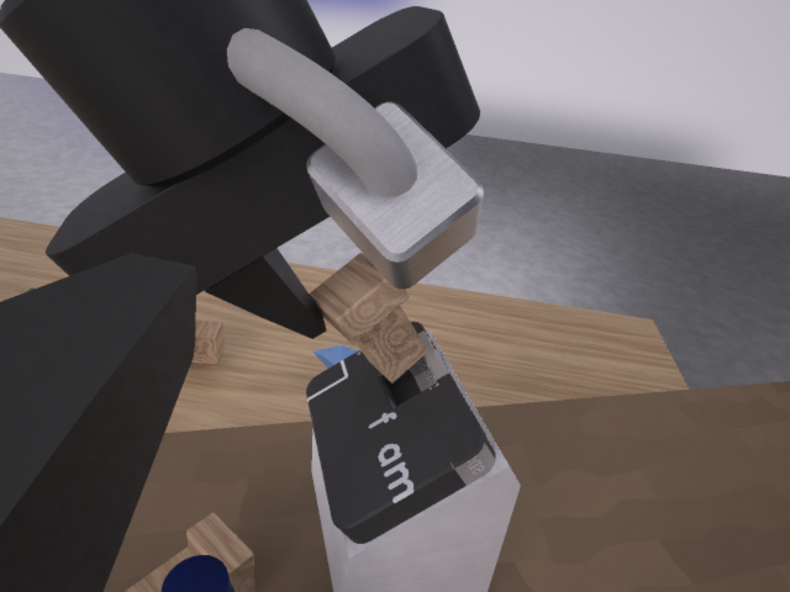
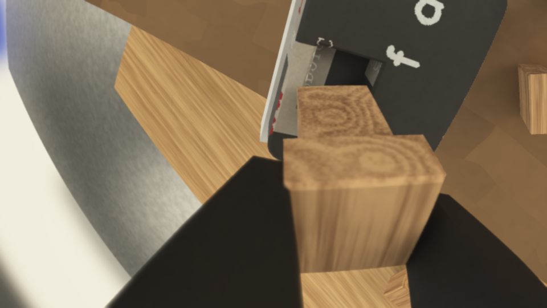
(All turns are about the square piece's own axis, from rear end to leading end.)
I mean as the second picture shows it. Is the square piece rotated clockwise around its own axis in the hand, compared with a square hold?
No

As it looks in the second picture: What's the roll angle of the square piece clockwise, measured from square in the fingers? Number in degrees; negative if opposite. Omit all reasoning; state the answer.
-17.4

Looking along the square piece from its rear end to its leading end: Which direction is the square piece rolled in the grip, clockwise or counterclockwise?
Counterclockwise

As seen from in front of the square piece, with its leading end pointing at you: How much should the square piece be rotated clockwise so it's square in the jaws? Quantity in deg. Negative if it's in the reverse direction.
-17.4
